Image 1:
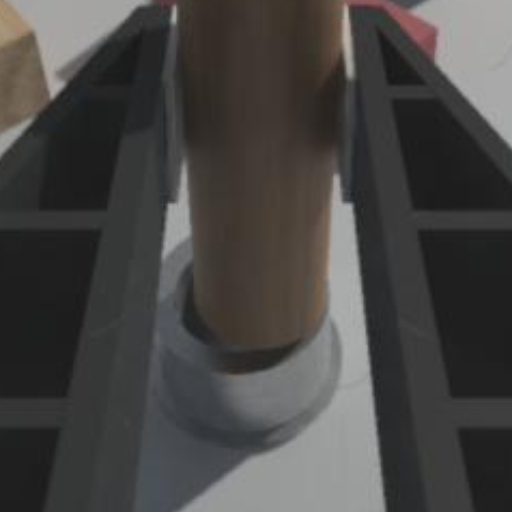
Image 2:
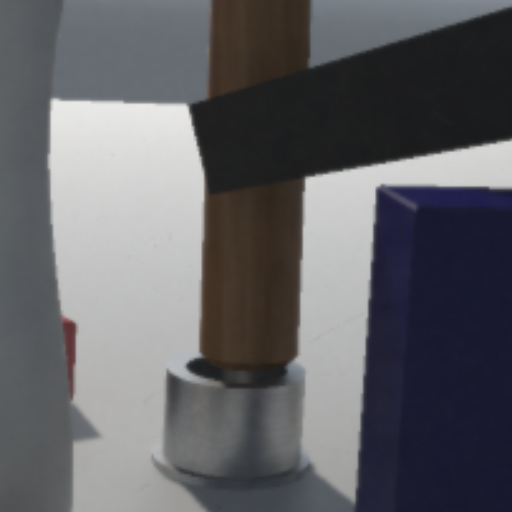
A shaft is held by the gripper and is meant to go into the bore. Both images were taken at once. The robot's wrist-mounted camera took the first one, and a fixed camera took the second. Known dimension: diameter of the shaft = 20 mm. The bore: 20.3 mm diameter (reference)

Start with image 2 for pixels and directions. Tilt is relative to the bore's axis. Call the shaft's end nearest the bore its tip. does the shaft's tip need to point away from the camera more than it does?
yes
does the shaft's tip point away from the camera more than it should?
no
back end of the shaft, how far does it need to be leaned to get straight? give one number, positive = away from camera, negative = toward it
-3°
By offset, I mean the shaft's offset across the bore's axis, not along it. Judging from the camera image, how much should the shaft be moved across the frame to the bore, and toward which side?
2 mm toward the left
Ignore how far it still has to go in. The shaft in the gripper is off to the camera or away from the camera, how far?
Away from the camera, 3 mm.
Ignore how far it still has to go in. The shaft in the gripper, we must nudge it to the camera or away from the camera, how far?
To the camera, 3 mm.
